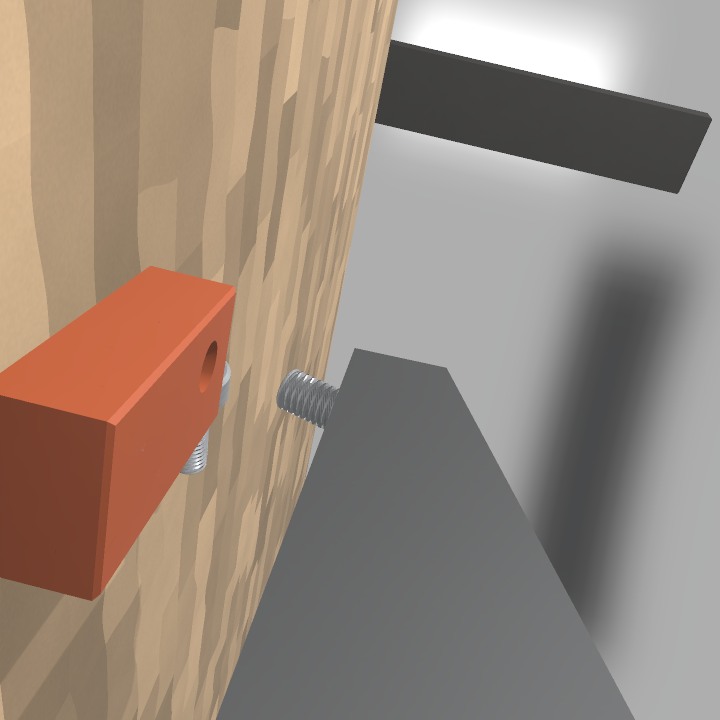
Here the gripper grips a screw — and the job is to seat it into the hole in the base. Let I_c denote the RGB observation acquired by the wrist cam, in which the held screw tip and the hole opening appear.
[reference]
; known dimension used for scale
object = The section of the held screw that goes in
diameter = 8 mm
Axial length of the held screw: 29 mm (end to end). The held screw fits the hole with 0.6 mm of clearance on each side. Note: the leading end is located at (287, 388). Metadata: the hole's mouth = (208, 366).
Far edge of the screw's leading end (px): (295, 391)
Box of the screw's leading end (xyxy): [275, 368, 299, 407]
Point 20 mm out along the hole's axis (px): (321, 394)
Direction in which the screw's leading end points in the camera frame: [-0.87, -0.39, 0.32]
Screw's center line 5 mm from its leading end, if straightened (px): (314, 394)
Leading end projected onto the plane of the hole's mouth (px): (216, 370)

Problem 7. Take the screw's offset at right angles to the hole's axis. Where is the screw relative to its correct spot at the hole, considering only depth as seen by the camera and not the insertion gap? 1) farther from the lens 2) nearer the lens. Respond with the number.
1

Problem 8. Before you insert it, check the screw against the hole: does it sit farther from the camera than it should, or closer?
Farther

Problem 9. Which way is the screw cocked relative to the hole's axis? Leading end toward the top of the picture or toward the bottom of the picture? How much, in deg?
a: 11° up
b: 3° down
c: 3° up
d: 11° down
a

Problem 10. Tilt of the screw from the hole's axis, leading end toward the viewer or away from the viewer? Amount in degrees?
Away, 17°

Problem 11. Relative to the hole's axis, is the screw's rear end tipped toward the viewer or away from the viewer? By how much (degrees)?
Toward, 17°
